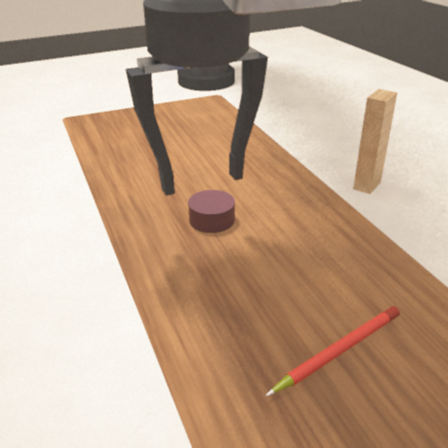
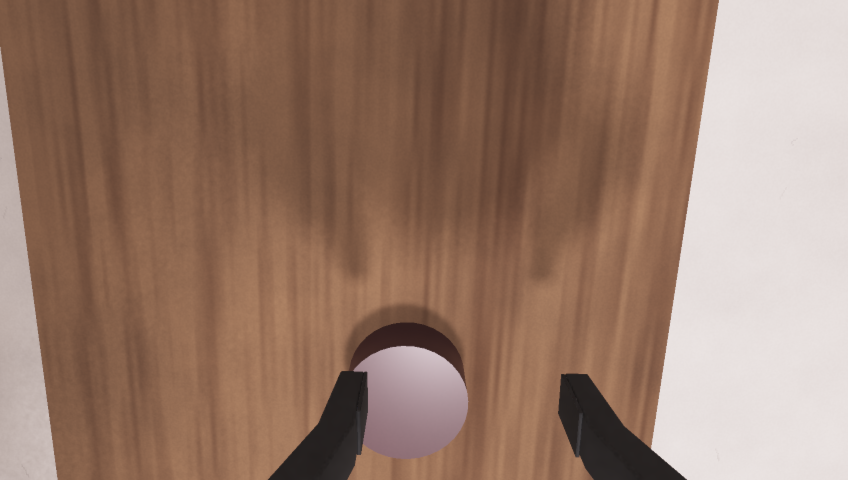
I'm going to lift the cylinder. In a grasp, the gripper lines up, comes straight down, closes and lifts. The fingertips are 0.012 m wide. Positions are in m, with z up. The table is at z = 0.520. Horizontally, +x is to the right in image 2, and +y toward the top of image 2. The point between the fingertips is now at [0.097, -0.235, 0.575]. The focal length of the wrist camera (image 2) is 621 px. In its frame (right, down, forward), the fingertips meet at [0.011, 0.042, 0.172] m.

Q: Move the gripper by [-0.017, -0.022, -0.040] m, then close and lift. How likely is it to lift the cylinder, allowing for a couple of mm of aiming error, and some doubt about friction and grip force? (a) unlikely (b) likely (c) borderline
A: b
